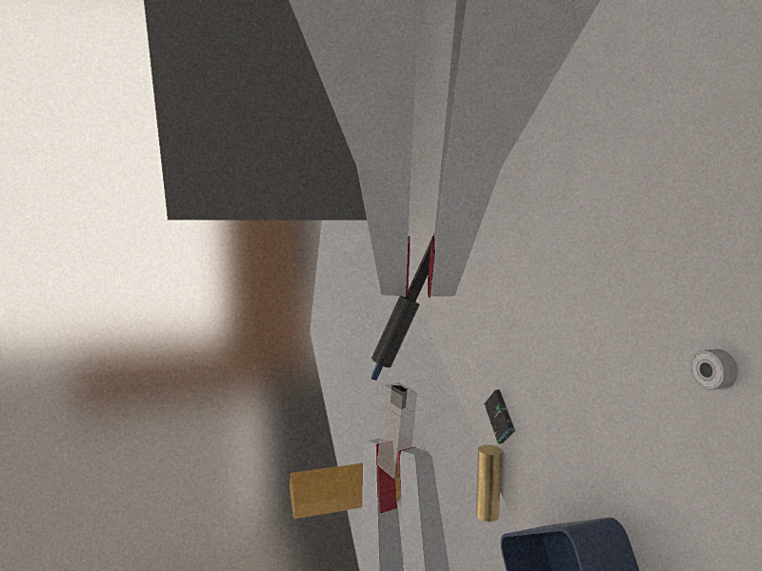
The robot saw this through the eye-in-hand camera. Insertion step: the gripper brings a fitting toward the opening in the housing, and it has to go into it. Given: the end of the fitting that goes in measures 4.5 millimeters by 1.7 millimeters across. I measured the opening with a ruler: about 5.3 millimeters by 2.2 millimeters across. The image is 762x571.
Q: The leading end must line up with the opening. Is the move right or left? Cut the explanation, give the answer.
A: right
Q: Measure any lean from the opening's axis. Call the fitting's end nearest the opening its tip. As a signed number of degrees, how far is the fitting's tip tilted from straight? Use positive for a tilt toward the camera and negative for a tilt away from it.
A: +6°
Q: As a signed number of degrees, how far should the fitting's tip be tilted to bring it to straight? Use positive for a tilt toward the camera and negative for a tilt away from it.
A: -6°
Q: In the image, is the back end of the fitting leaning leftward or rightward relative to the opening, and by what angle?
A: Rightward, 19°
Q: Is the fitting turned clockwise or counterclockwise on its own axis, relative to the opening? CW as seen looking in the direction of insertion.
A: clockwise
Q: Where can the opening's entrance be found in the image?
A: (400, 388)
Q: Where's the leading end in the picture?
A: (373, 378)
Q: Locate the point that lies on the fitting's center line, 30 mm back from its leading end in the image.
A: (419, 278)
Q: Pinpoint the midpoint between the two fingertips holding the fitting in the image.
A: (417, 289)
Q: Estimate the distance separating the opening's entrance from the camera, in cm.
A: 14.3 cm
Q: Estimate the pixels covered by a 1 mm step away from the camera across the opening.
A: 1.3
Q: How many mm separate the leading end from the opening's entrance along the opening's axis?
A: 1.1 mm
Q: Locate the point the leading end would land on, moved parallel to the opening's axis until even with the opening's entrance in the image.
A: (373, 382)
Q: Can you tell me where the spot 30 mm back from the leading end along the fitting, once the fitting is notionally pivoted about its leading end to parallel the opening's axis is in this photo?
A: (383, 269)
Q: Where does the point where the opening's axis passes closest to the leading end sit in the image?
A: (401, 384)
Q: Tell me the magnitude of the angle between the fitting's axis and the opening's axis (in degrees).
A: 20 degrees
